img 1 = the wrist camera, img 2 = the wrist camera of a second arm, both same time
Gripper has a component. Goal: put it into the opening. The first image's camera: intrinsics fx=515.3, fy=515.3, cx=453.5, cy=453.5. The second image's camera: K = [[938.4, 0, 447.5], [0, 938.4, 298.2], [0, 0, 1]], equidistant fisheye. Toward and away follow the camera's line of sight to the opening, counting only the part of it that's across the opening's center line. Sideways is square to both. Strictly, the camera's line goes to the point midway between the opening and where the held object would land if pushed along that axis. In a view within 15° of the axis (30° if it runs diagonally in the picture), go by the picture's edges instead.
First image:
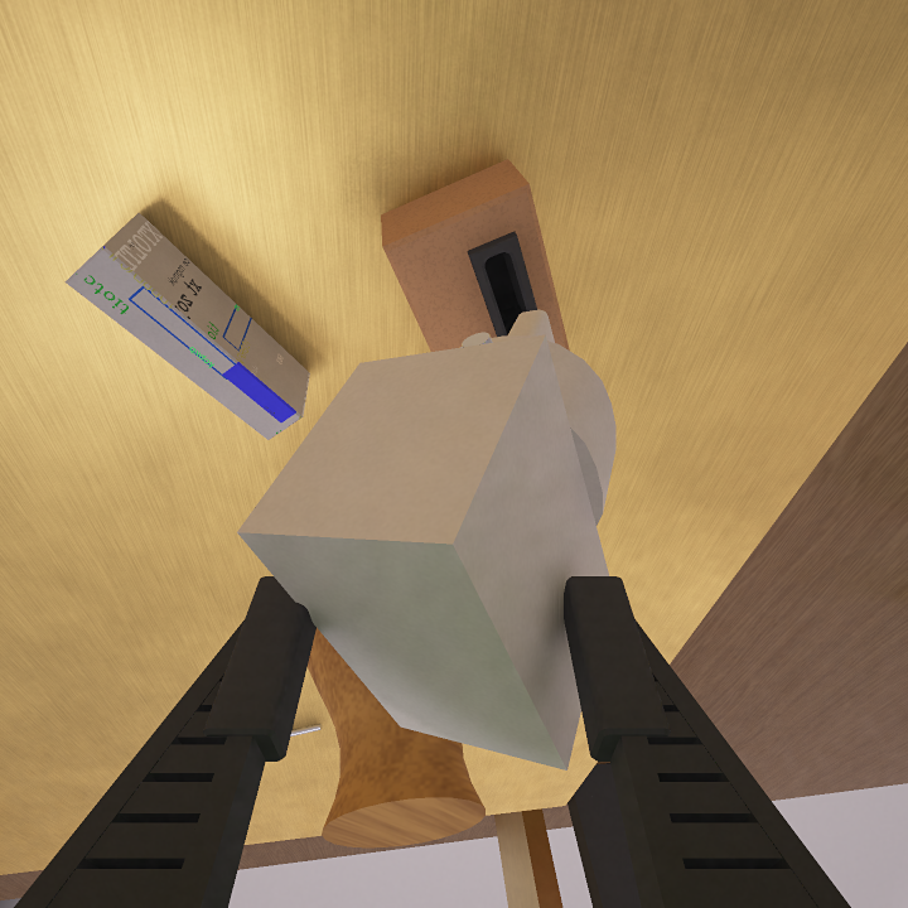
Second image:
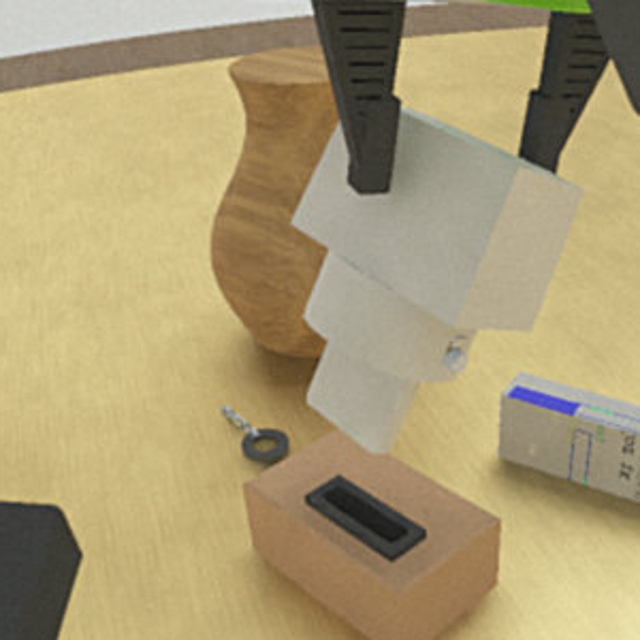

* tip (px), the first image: (546, 361)
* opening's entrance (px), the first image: (511, 303)
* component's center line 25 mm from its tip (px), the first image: (520, 422)
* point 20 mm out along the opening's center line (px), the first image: (526, 337)
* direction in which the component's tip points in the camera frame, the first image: [0.34, -0.65, 0.68]
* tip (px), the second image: (346, 426)
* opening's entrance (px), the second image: (363, 511)
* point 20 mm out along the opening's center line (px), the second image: (360, 456)
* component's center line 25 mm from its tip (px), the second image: (381, 343)
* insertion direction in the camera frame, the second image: [0.00, 0.88, 0.48]
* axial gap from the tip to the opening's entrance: 30.1 mm
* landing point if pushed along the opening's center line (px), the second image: (352, 511)
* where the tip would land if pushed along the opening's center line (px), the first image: (520, 307)
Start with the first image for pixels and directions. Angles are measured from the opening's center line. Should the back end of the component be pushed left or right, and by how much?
Right, 25°
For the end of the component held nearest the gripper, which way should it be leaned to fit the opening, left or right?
right
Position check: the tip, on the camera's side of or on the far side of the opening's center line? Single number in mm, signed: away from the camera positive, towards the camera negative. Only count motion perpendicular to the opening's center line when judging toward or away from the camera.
+2.6
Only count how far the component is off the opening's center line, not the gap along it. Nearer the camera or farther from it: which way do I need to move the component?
Nearer the camera.
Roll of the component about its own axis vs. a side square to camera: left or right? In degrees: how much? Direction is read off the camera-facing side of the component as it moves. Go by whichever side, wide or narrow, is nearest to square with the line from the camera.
33 deg left
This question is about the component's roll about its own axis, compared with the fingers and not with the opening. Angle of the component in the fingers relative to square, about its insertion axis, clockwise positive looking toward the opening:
-21°
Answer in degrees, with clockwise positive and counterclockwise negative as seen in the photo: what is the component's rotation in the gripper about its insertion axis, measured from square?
-21°
